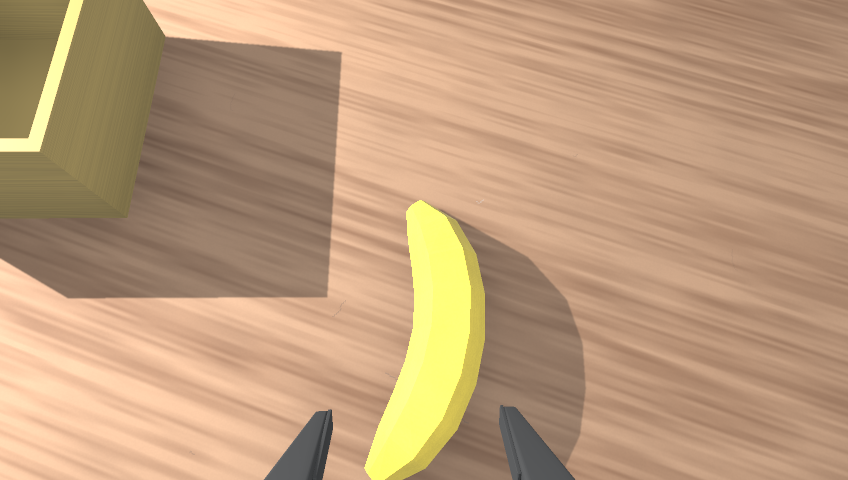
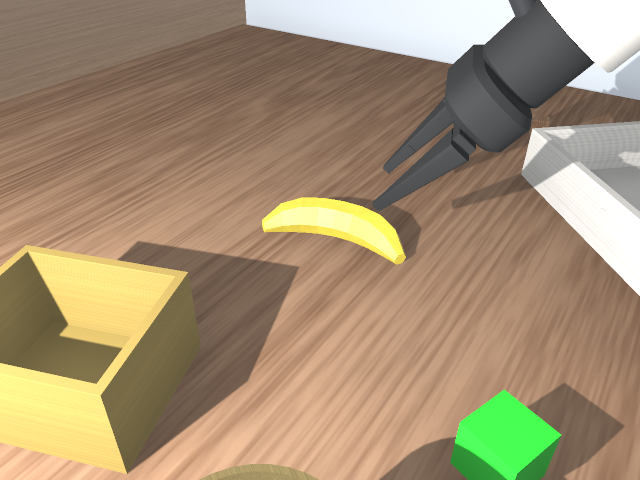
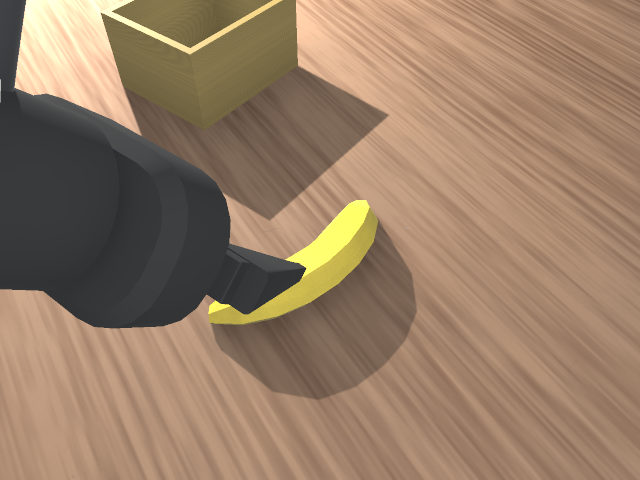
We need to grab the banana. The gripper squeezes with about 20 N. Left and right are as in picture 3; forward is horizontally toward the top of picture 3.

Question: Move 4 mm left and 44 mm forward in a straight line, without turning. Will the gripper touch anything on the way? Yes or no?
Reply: No
